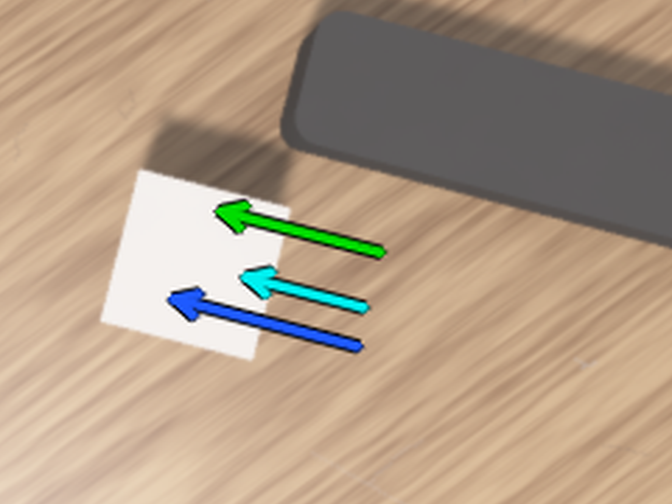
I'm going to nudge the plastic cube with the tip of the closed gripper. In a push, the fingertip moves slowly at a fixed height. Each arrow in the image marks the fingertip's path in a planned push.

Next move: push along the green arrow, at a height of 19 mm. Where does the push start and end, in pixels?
From (380, 252) to (221, 211)

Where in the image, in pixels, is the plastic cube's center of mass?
(191, 261)

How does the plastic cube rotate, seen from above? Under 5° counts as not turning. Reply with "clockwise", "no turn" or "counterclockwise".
counterclockwise
